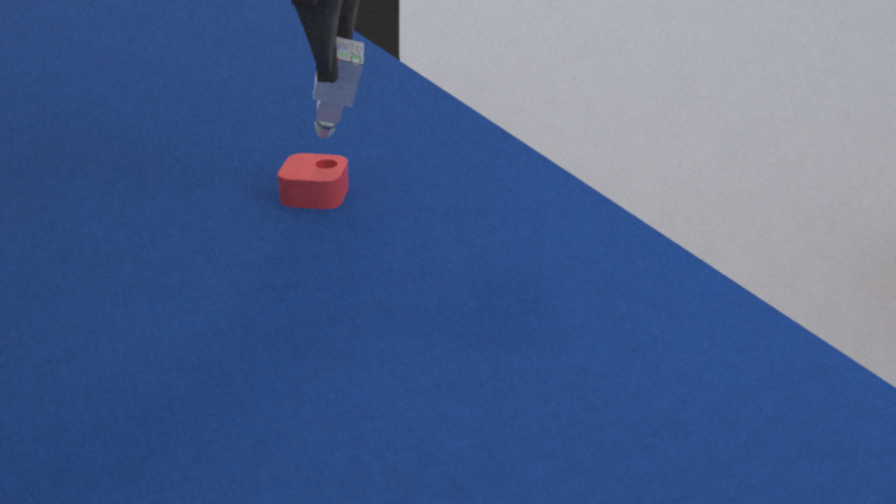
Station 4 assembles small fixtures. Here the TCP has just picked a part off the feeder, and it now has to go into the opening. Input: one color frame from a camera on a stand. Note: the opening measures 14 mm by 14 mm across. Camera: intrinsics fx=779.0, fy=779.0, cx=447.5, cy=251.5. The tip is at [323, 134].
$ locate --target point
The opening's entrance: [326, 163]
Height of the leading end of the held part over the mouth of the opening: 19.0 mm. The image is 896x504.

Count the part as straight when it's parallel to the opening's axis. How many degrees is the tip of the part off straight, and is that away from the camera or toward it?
22°, away from the camera
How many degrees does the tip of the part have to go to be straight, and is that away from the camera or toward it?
22°, toward the camera
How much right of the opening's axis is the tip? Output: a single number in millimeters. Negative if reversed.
-1
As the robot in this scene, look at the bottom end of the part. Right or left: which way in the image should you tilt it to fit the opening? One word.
right
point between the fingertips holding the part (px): [335, 70]
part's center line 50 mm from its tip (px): [338, 72]
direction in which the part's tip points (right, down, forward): [-0.29, 0.61, 0.74]
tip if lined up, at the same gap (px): [324, 135]
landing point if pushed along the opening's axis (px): [325, 162]
